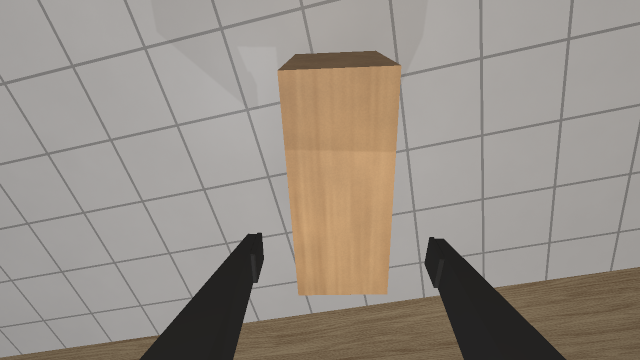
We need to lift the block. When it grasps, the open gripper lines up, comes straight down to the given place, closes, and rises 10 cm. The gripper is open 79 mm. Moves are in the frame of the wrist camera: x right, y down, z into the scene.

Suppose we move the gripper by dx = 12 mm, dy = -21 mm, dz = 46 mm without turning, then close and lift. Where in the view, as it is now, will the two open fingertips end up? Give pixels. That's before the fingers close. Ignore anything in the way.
(295, 197) and (421, 200)

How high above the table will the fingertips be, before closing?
59 mm

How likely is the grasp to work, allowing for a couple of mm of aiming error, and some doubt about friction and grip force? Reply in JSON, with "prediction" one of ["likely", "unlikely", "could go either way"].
{"prediction": "could go either way"}

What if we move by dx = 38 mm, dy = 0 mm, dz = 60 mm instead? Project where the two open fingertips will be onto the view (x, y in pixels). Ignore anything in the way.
(335, 227) and (454, 230)

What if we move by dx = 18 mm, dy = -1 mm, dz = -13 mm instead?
(299, 249) and (477, 253)

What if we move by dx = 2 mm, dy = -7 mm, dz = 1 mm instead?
(267, 230) and (429, 234)

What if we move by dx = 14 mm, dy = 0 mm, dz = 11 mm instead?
(293, 241) and (446, 245)

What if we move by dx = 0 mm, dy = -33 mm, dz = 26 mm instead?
(271, 178) and (412, 182)

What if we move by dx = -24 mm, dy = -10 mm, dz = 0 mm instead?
(213, 224) and (376, 228)

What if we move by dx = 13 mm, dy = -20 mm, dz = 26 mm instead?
(294, 201) and (434, 205)

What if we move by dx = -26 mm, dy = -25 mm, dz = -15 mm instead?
(199, 196) and (379, 201)
